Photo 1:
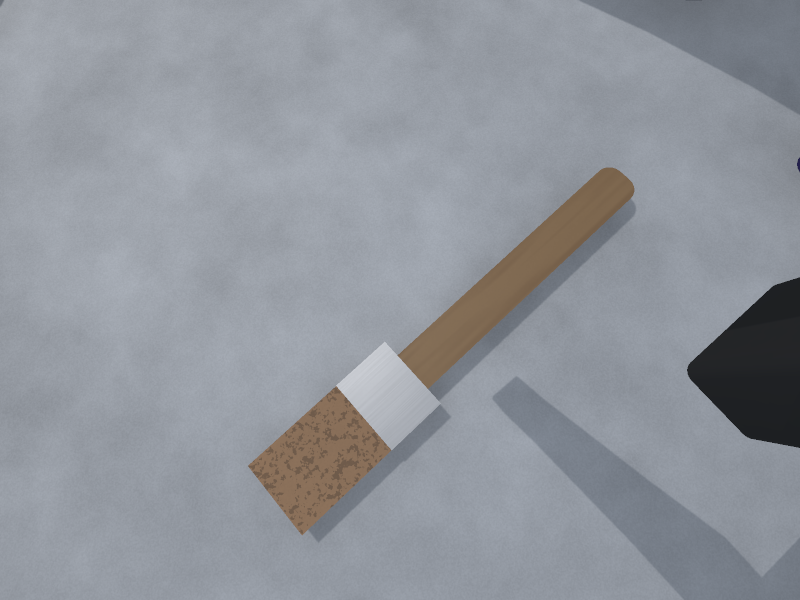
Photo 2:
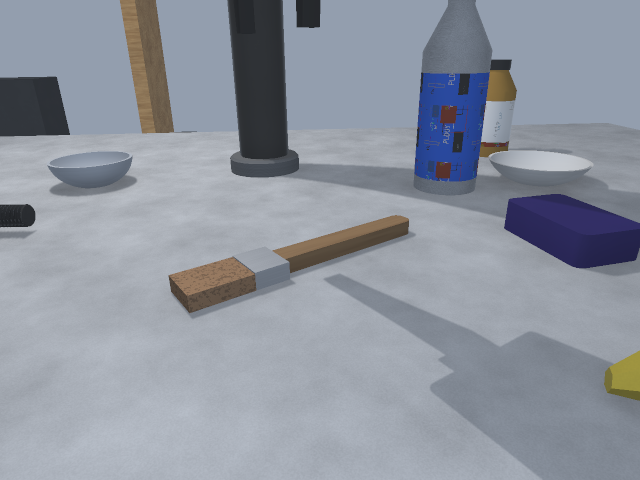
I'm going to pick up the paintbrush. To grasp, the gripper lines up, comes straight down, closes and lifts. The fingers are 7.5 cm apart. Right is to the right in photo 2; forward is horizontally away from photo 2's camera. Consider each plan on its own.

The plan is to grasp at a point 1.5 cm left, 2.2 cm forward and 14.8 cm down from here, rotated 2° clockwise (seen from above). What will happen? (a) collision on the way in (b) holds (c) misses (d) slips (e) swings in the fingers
a

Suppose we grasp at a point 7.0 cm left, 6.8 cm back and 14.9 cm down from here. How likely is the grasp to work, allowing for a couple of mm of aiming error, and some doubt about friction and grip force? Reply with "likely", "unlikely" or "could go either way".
unlikely

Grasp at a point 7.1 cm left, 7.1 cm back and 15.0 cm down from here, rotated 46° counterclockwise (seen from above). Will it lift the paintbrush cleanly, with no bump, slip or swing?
No.
